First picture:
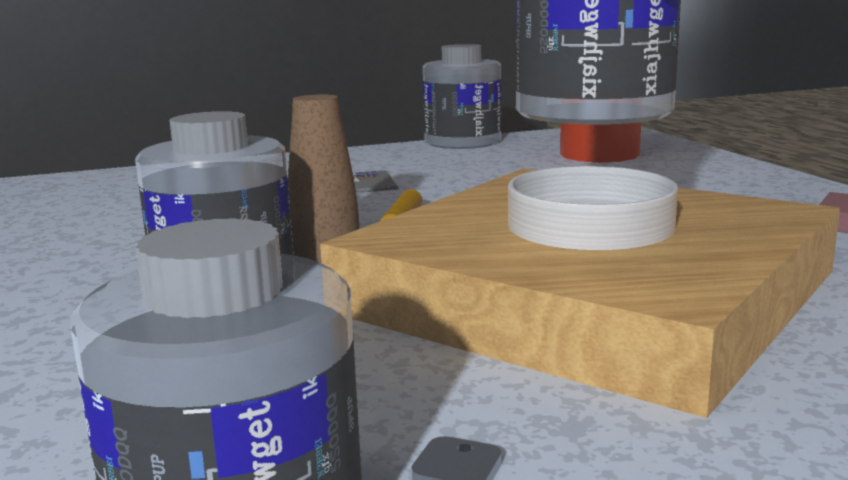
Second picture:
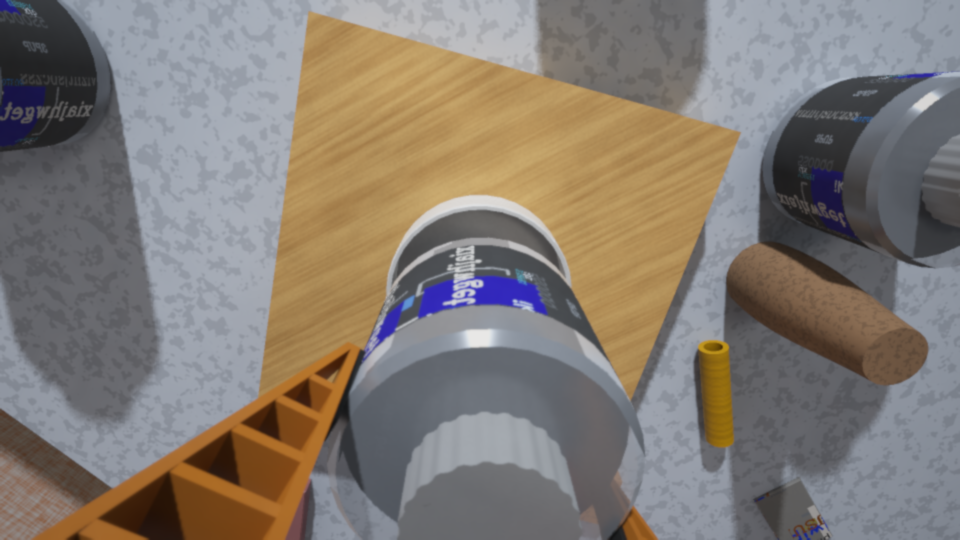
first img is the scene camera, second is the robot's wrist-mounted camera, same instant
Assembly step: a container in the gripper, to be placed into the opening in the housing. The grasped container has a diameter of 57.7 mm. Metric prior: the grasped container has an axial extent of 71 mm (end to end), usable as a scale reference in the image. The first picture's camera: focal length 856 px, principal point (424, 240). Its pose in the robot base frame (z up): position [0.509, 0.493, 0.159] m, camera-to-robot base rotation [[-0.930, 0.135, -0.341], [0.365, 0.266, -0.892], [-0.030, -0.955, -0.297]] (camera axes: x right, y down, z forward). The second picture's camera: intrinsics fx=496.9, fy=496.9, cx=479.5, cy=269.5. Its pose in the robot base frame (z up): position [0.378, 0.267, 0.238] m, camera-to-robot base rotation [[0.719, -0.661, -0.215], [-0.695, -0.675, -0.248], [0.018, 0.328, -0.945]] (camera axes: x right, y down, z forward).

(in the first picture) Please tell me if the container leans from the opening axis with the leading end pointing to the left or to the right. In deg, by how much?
0°
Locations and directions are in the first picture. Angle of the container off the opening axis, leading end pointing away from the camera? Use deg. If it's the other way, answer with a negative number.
0
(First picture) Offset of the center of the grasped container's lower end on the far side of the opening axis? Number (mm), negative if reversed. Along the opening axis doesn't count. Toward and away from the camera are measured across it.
0.0
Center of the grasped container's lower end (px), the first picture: (593, 112)
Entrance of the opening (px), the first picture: (591, 183)
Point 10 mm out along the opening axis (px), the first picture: (592, 157)
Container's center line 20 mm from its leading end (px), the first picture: (595, 57)
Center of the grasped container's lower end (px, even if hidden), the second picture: (480, 331)
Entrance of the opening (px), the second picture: (479, 296)
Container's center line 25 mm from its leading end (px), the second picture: (482, 377)
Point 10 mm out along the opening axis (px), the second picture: (479, 307)
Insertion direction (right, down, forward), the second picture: [-0.02, -0.33, 0.94]
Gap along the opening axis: 27.2 mm
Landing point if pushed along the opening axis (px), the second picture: (479, 296)
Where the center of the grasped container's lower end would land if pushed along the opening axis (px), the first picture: (591, 183)
